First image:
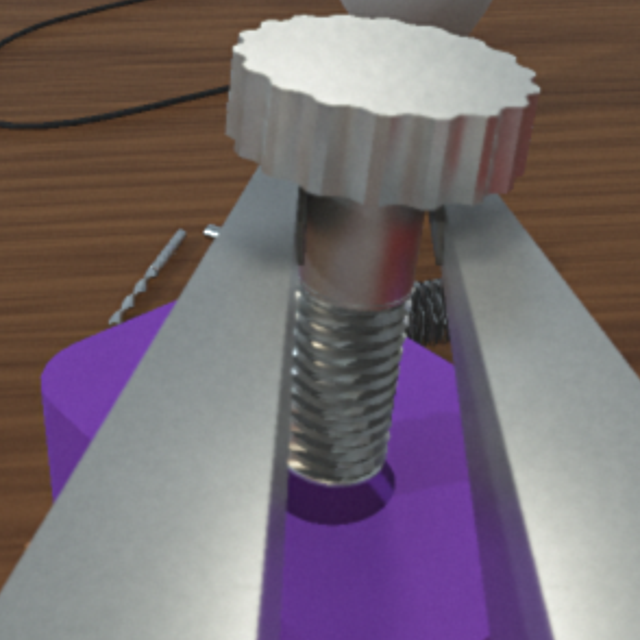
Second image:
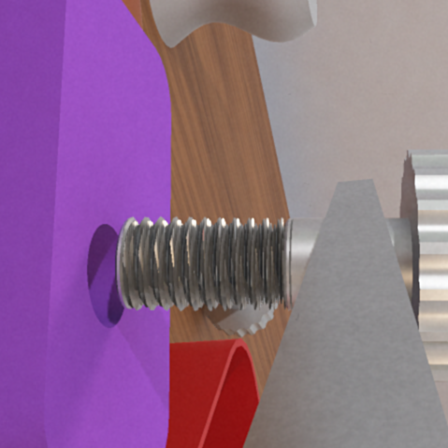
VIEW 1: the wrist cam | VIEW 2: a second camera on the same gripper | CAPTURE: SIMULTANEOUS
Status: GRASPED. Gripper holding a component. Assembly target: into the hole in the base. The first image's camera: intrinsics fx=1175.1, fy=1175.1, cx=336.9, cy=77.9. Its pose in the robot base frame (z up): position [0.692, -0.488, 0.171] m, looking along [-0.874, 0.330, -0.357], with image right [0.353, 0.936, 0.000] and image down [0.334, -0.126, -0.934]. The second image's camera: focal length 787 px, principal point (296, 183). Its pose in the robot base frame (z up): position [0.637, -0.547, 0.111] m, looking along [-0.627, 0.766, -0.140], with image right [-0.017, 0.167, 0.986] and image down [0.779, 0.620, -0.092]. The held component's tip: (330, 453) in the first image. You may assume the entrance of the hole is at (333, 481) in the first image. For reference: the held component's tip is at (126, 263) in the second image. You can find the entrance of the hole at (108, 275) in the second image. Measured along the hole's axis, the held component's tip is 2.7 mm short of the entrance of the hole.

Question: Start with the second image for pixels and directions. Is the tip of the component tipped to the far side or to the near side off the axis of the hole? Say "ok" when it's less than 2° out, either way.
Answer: Near side
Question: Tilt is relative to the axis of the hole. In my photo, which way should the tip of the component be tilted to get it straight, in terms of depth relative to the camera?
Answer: Away from the camera
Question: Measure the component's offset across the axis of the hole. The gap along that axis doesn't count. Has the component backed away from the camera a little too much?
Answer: Yes
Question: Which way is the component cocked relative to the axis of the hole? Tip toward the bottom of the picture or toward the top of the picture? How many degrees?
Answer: 5° up
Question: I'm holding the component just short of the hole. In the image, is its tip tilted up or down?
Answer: Up
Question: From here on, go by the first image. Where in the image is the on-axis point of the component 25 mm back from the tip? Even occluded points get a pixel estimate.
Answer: (352, 298)
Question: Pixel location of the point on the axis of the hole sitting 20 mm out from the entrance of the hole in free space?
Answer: (332, 359)
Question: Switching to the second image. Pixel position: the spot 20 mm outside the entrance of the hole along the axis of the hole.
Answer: (223, 266)
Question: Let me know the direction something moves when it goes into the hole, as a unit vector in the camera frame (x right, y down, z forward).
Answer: [-0.99, 0.09, 0.14]
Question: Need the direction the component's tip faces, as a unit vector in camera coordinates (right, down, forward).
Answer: [-1.00, 0.00, 0.05]
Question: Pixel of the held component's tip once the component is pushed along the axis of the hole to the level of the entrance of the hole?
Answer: (111, 264)
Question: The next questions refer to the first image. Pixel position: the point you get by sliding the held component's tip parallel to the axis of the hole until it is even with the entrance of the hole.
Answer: (330, 469)
